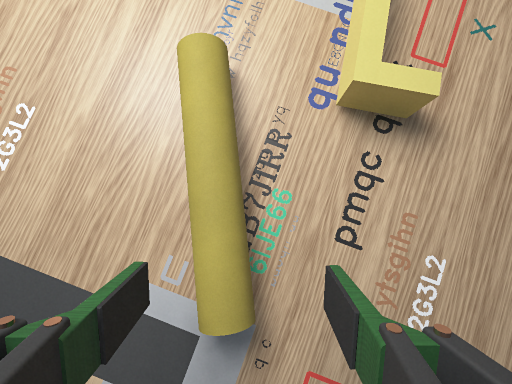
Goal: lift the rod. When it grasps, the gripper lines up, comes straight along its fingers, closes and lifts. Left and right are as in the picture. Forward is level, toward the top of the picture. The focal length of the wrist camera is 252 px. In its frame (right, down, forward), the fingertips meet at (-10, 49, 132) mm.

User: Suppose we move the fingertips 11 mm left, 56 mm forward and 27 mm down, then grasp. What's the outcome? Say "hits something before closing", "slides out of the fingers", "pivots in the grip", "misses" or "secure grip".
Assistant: secure grip

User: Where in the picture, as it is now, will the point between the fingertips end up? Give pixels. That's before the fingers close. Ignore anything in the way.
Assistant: (223, 185)

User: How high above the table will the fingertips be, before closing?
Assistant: 19 mm

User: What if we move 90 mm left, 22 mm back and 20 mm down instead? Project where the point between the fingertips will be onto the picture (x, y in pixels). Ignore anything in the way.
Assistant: (87, 314)

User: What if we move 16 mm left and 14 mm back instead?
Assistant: (205, 313)

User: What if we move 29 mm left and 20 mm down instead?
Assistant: (190, 276)

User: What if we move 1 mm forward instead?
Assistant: (236, 283)
